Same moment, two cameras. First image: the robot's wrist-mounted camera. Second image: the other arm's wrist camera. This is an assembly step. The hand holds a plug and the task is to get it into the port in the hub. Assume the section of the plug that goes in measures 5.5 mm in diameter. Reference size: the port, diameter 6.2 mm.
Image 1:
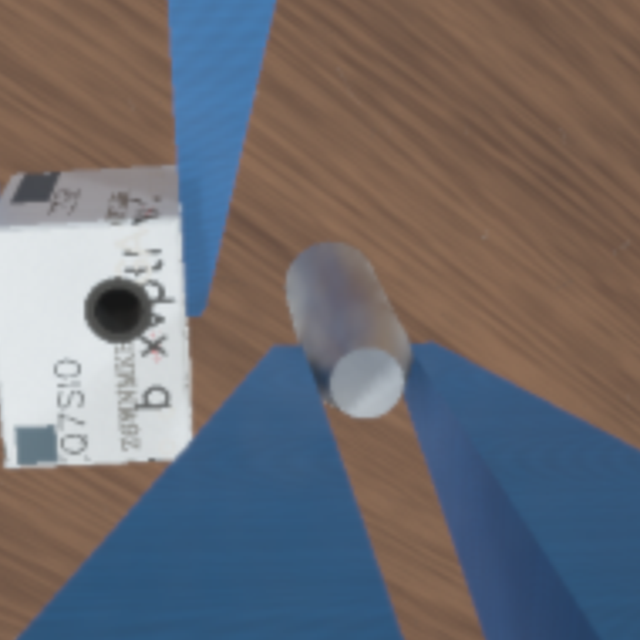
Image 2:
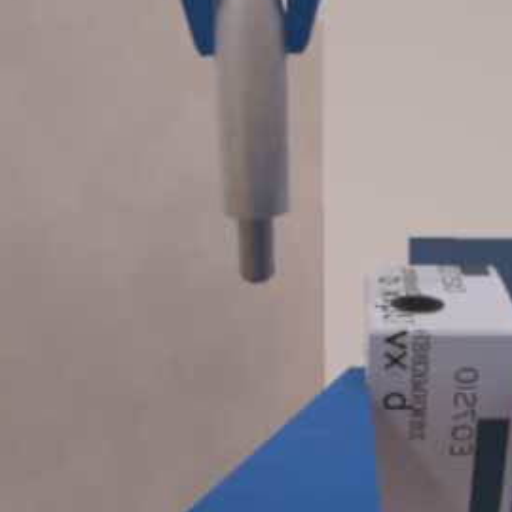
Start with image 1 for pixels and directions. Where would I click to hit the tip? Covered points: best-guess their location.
(322, 263)
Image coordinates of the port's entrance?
(118, 310)
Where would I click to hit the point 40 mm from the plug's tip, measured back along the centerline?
(358, 361)
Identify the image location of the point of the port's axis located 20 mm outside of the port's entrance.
(111, 358)
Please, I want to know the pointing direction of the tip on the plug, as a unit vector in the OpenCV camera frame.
[0.01, -0.30, 0.95]
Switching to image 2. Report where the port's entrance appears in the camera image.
(417, 304)
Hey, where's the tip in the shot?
(257, 278)
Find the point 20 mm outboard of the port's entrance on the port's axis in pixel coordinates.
(421, 185)
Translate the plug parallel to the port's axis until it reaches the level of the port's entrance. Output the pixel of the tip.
(258, 319)
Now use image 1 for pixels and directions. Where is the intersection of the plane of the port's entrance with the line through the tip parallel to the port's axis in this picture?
(317, 250)
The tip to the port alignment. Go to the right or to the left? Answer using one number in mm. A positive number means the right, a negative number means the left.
-25
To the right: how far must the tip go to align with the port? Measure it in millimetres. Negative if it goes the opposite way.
-25
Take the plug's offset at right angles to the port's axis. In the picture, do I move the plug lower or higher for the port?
Move it lower in the picture.
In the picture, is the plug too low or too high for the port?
It's too high in the picture.
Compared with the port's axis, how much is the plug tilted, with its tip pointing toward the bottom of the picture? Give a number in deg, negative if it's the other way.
0
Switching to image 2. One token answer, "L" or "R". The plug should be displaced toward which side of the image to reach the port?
R
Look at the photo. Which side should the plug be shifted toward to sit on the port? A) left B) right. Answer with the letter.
B
